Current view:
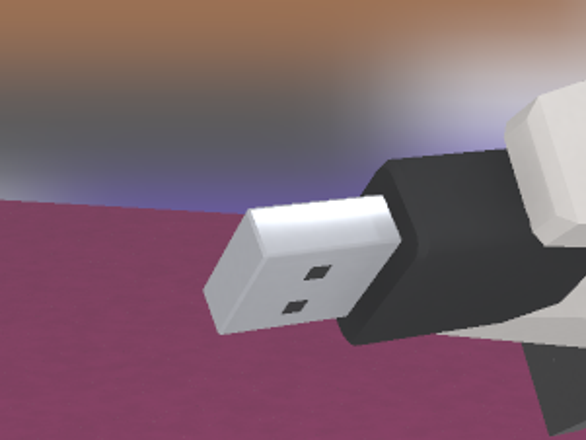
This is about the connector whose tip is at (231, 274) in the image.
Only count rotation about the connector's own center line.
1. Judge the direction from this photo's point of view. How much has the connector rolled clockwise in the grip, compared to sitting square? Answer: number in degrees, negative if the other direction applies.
-12

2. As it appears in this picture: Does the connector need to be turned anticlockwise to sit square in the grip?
No

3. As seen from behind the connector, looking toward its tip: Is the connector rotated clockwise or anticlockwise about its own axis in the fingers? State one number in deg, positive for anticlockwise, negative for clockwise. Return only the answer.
-12
